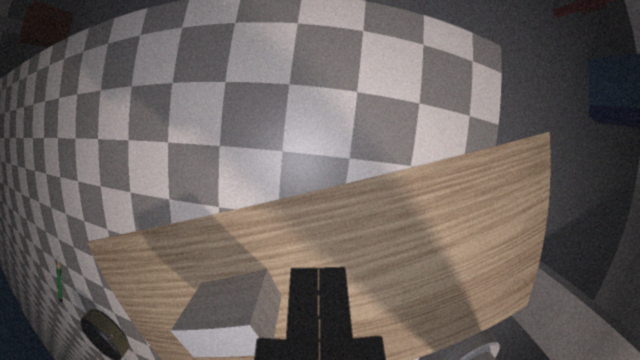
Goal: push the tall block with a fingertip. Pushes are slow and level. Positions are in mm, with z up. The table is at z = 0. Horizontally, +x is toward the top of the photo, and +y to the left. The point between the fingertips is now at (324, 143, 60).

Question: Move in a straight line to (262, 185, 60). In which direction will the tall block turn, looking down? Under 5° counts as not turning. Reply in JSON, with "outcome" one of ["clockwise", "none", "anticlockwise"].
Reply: {"outcome": "clockwise"}
